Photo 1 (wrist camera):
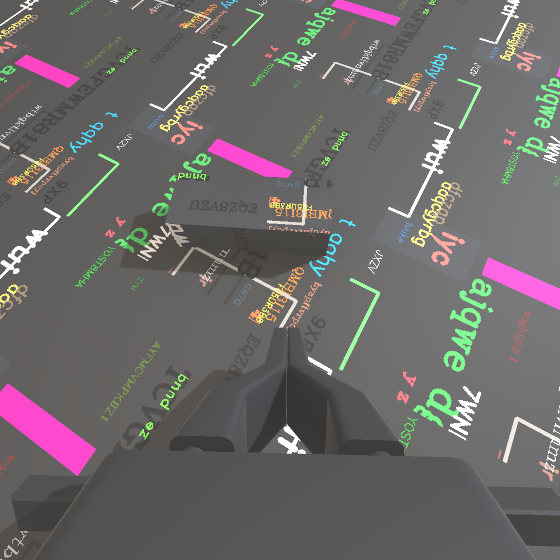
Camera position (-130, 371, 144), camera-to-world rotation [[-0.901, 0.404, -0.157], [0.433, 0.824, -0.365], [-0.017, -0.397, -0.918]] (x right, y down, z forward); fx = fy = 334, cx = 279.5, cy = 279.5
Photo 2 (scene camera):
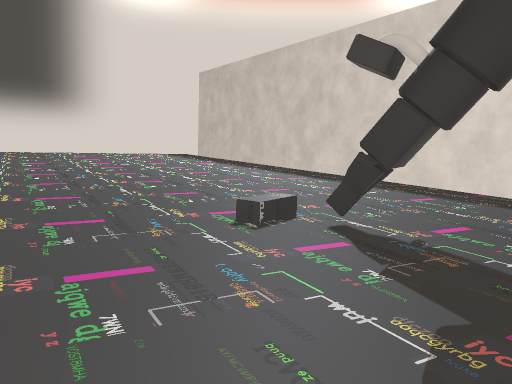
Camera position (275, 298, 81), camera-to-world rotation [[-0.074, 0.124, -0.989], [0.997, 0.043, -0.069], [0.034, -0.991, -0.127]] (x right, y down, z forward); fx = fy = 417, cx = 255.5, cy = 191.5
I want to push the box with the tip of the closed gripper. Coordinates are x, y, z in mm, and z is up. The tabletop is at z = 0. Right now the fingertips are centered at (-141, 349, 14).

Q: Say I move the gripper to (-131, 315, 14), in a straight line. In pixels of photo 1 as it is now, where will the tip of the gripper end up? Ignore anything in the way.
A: (229, 292)

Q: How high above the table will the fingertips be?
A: 14 mm

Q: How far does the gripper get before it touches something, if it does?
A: All the way
